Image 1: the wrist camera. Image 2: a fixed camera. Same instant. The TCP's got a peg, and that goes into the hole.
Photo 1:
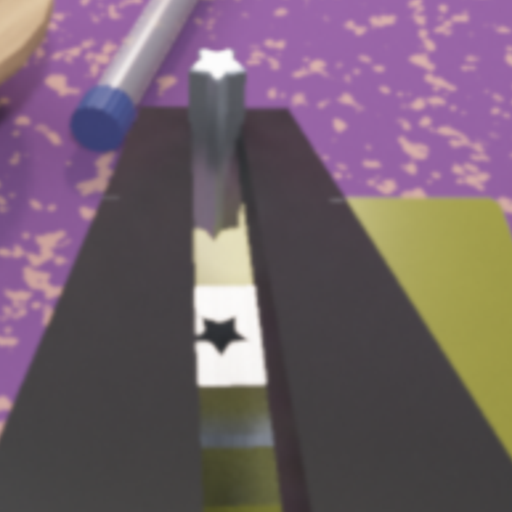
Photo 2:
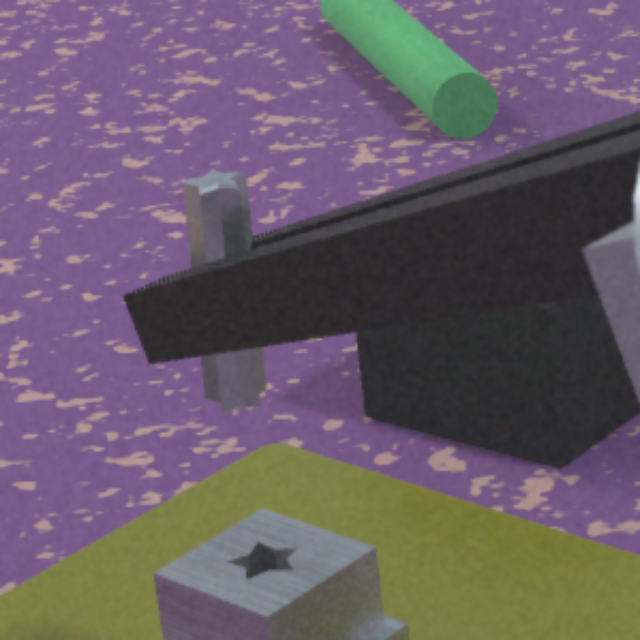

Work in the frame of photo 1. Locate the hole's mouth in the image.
(220, 333)
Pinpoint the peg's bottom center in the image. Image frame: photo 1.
(213, 224)
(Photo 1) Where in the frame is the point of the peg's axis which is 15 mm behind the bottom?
(215, 142)
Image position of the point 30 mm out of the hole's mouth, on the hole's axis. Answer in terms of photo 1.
(224, 178)
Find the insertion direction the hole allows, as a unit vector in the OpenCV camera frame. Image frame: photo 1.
[0.00, 0.85, 0.53]
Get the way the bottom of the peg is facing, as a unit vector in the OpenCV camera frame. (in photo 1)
[0.00, 0.82, 0.57]
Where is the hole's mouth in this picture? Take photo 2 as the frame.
(264, 560)
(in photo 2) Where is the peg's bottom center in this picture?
(237, 401)
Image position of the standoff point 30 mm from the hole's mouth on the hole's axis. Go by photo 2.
(235, 335)
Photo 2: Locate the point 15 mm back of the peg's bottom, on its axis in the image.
(226, 285)
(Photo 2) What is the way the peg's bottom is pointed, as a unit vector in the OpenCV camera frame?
[0.05, 0.93, 0.35]
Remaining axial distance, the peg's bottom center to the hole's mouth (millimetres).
22.2 mm
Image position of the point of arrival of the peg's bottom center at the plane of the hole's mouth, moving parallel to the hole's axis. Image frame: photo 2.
(259, 566)
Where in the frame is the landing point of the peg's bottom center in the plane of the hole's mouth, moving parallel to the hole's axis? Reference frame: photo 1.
(210, 336)
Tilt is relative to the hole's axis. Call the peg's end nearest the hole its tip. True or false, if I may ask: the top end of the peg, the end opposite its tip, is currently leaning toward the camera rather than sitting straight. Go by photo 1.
True
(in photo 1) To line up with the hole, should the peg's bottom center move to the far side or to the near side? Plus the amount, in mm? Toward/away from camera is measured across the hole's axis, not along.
Far side, 0.6 mm
